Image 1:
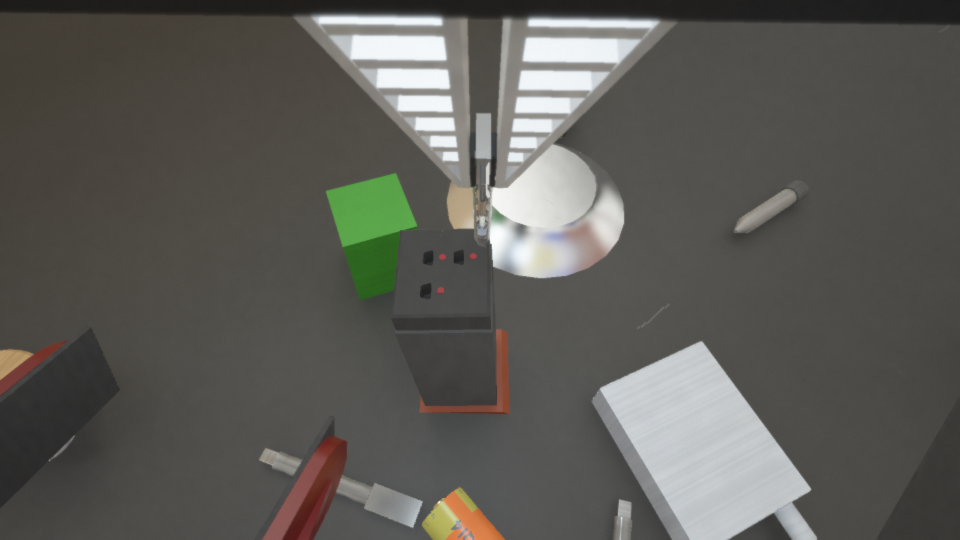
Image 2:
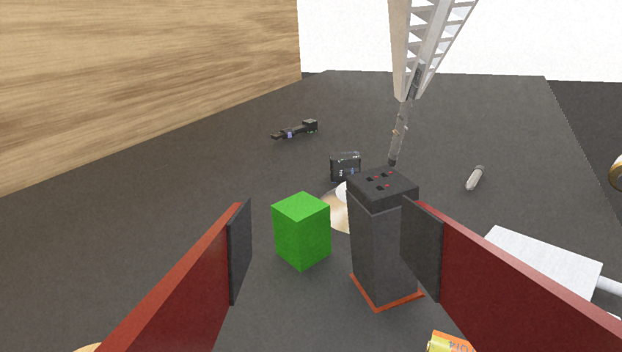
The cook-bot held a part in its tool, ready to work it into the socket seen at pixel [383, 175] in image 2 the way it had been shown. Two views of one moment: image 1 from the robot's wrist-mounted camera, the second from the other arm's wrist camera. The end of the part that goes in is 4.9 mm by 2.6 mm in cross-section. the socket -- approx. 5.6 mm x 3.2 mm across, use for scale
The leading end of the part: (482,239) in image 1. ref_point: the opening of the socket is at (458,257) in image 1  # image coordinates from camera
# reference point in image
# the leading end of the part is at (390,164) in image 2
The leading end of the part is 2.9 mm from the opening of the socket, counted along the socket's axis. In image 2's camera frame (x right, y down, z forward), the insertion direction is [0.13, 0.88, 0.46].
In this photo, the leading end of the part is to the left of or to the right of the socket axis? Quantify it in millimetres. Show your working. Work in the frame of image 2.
Tip at (390,164), socket at (383,175)
Gap along the axis ≈ 2.9 mm
Pushed straight in, it lands at (390,168)
Its miss has a component of 7.2 px to the right
Scale that way ≈ 1.78 px/mm
Offset = 7.2 / 1.78 = 4.0 mm
Answer: right, 4.0 mm

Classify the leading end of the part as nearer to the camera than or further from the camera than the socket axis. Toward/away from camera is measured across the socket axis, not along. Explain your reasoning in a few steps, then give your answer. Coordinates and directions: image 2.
Image 2: tip at (390,164), socket at (383,175)
Image 1: tip at (482,239), socket at (458,257)
Let g be the gap along the axis, d the offset away from image 2's camera, and s the offset to the right in image 2
s ≈ 4.0 mm
In image 2 it looks 6.0 mm out along the axis: 0.88 g + 0.48 d - 0.01 s = 6.0
In image 1 it looks 7.7 mm across the axis (right is positive): 0.63 d + 0.78 s = 7.7
Solving: g = 2.9 mm, d = 7.3 mm
Answer: further

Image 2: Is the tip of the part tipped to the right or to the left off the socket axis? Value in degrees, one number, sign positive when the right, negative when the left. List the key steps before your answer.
Tip at (390,164)
50 mm back along its center line: (410,86)
If it were straight, that would be at (389,77)
The difference has a component of 20.7 px to the right
At about 2.1 px/mm, that's 20.7 / 2.1 = 9.9 mm
Its tail end leans asin(9.9 / 50) = 11° that way, so its tip points to the left
Answer: -11

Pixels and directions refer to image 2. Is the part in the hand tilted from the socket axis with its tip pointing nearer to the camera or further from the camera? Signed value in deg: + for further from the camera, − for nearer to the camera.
15

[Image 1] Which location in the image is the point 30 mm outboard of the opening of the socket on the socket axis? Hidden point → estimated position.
(449,191)

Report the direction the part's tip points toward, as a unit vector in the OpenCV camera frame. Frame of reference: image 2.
[-0.03, 0.72, 0.69]

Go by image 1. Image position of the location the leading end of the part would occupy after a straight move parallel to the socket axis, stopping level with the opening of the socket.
(482,245)
